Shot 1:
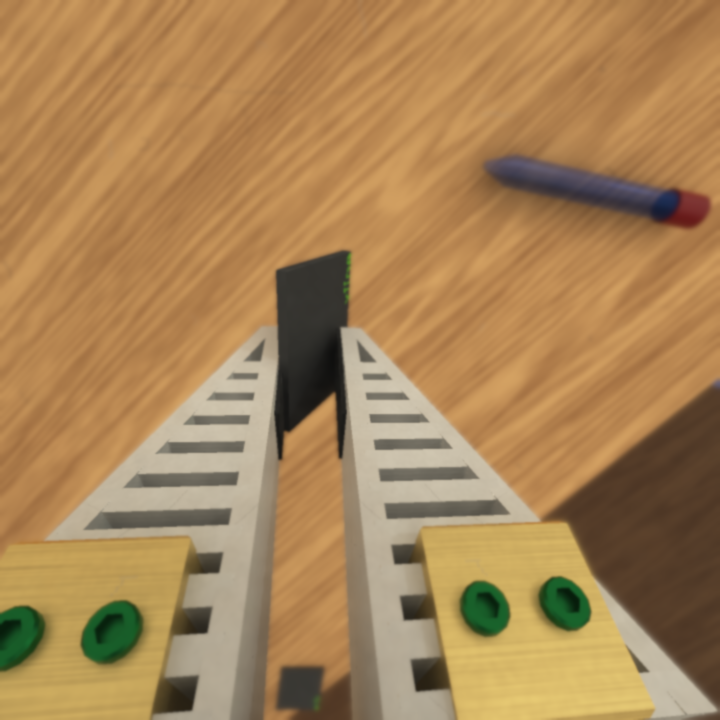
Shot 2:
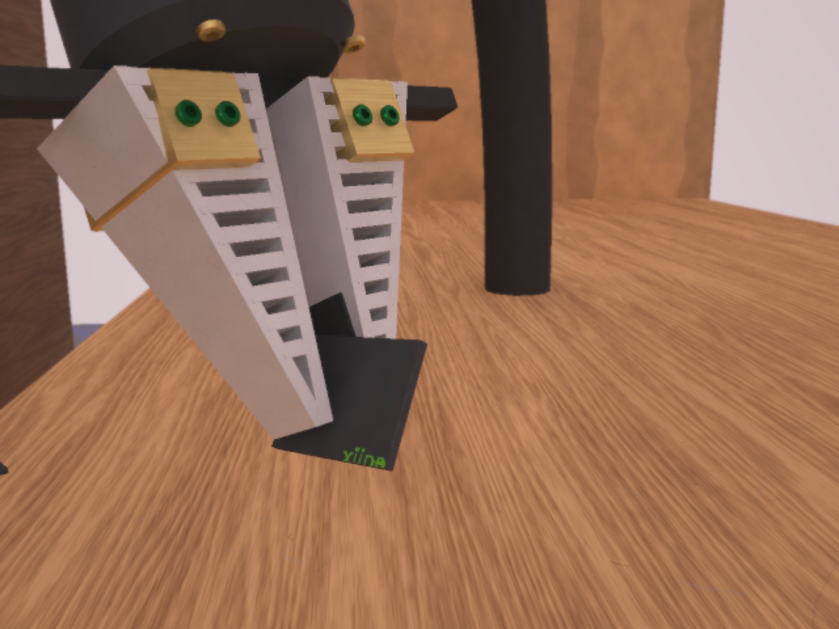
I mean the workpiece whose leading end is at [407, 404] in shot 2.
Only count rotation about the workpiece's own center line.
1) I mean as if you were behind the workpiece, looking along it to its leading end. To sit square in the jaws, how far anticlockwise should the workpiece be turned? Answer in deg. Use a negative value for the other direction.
-31
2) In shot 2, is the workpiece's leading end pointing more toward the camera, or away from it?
Toward
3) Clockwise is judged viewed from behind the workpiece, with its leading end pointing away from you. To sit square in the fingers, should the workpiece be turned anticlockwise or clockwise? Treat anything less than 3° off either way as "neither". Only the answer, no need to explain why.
Clockwise
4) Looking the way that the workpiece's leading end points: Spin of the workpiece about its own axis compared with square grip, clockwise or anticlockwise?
Anticlockwise
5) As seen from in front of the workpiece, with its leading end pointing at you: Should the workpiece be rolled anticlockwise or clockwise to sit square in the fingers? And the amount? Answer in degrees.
Anticlockwise, 31°
